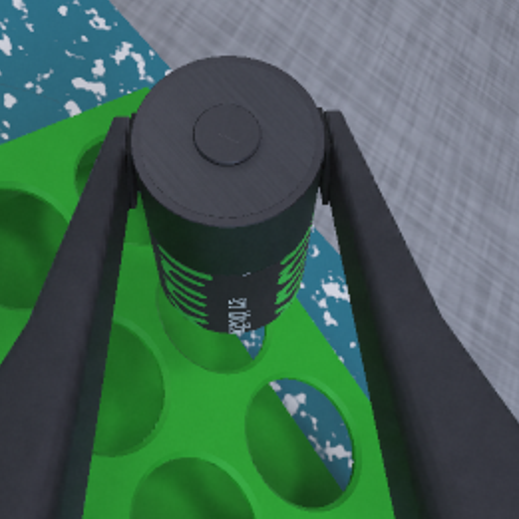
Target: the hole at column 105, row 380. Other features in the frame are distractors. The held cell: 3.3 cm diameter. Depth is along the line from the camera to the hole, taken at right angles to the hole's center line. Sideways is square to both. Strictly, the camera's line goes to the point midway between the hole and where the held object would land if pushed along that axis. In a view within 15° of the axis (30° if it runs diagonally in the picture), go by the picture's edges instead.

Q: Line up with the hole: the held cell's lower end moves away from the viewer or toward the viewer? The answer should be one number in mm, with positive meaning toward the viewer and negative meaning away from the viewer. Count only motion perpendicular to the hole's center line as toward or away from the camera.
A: +18.3
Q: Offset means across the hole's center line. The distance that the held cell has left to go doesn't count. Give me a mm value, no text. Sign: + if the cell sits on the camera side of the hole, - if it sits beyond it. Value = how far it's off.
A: -18.3
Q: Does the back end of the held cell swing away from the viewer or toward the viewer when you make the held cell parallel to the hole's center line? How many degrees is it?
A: Away, 27°
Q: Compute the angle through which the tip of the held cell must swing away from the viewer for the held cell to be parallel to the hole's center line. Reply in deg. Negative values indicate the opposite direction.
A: -27
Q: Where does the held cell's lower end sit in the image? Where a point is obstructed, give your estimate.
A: (230, 262)
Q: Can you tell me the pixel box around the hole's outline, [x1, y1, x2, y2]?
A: [39, 315, 166, 450]
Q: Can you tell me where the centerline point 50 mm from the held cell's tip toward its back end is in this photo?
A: (227, 165)
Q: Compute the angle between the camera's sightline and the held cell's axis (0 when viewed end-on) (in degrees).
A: 20°
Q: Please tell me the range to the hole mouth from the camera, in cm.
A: 24.1 cm
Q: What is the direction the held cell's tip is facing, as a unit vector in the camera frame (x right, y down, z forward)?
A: [0.08, 0.47, 0.88]
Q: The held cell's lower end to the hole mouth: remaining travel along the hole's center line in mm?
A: 44.6 mm
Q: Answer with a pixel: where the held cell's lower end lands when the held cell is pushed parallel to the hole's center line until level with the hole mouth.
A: (146, 332)
